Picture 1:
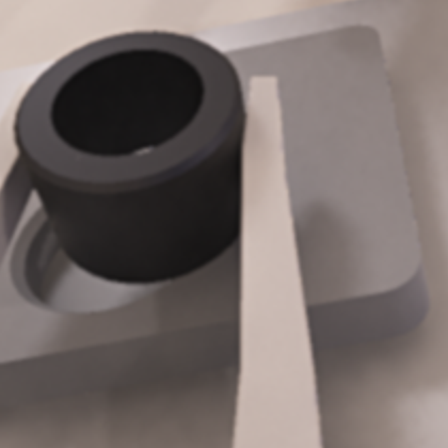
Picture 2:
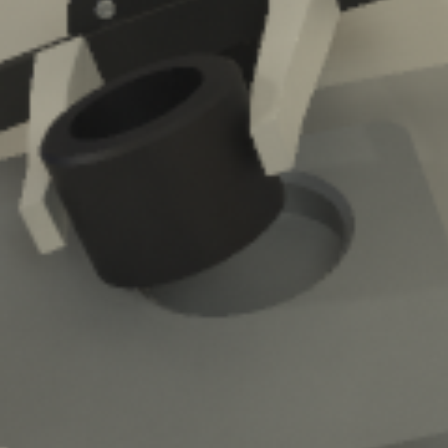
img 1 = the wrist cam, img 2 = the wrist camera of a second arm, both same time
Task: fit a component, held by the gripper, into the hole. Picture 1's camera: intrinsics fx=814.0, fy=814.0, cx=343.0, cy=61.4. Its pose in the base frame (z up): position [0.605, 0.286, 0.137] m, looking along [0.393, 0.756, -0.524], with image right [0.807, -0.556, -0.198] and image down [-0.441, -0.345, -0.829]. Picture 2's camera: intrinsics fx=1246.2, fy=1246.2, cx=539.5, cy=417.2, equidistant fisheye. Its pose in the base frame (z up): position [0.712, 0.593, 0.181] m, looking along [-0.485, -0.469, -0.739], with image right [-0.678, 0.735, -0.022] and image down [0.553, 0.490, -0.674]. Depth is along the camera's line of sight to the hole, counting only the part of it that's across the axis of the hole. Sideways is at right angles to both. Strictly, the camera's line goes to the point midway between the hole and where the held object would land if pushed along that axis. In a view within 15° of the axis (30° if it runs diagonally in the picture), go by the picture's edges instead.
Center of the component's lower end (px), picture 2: [188, 226]
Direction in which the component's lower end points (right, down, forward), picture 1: [0.03, 0.74, 0.67]
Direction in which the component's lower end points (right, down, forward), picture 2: [0.22, 0.75, 0.62]
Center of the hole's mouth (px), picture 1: [121, 223]
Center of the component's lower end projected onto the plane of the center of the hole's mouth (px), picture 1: [164, 215]
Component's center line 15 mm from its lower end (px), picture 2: [159, 159]
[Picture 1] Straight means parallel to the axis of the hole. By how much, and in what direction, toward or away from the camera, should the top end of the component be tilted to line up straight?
13.5° away from the camera
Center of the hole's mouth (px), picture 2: [239, 237]
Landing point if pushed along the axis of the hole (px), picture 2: [194, 246]
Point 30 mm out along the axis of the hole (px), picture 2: [209, 108]
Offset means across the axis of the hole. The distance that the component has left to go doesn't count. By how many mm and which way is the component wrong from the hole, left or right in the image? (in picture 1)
8.2 mm right
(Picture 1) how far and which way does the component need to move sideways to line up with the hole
8.2 mm left
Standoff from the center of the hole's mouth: 5.0 mm
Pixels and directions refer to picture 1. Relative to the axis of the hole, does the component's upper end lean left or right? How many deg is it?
4.0° right
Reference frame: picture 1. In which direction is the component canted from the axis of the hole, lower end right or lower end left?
Left
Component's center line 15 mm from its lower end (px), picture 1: [142, 146]
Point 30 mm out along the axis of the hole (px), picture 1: [65, 104]
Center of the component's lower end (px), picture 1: [156, 197]
